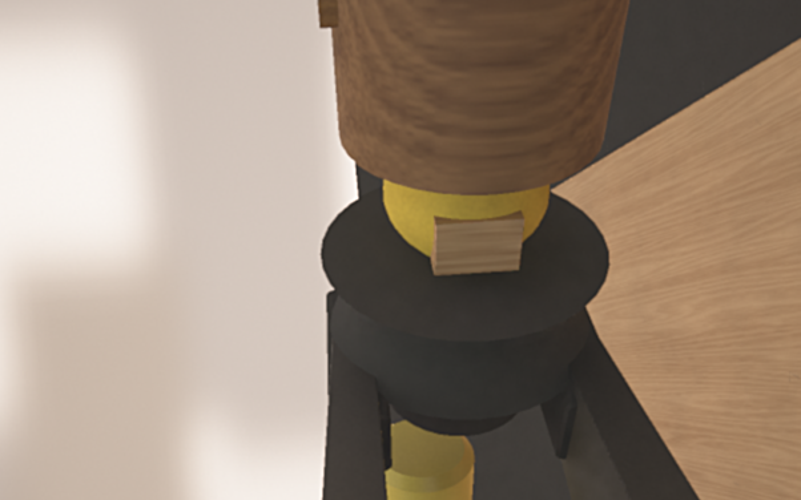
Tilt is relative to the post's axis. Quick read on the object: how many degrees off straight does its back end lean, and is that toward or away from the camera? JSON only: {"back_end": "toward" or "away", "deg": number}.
{"back_end": "toward", "deg": 9}

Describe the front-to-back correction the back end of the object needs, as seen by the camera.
Leaning away from the camera

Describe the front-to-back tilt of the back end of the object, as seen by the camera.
Leaning toward the camera

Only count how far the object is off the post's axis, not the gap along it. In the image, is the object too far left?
No

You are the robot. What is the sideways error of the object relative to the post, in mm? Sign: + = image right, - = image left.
+6.3 mm

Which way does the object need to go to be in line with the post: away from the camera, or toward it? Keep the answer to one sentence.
It needs to go toward the camera.

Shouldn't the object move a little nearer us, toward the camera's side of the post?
Yes
